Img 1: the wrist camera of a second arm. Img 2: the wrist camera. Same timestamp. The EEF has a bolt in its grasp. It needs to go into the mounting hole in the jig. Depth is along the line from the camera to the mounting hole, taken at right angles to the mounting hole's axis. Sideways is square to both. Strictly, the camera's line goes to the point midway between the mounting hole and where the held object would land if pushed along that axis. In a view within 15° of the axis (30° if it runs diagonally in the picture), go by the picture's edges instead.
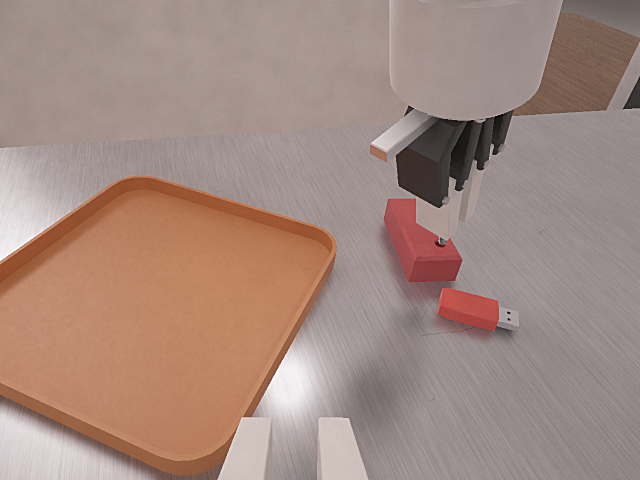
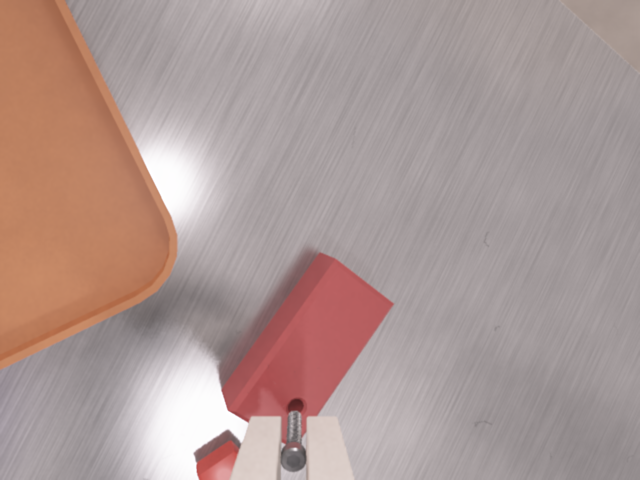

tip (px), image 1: [442, 241]
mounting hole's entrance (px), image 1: [440, 243]
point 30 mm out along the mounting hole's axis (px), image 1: [453, 203]
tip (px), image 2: [294, 417]
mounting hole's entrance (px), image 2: [296, 408]
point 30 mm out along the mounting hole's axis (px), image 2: [324, 453]
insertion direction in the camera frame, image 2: [-0.31, -0.11, 0.94]
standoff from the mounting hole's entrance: 3.1 mm
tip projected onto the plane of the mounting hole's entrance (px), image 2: [292, 413]
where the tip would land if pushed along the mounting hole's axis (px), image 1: [441, 245]
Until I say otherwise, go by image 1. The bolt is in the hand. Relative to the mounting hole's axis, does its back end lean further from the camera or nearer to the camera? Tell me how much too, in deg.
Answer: Unclear from this view: somewhere between 24° nearer and 8° further. I'd look again from closer, or from another side.
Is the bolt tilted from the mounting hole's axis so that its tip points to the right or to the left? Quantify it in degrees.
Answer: Hard to tell from this view: probably between 5° left and 27° right. I'd look again from closer, or from another side.
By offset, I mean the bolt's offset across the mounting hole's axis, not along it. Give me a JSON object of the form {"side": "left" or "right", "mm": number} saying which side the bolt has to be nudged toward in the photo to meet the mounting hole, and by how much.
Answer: {"side": "left", "mm": 0.9}
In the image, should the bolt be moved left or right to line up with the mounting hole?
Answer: Left
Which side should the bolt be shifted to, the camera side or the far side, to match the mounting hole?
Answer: The far side, 2.1 mm.
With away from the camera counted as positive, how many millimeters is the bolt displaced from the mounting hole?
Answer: -2.1 mm
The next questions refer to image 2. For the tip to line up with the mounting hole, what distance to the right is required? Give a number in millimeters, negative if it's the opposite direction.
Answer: 2.2
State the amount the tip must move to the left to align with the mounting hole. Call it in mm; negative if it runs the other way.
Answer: -2.2
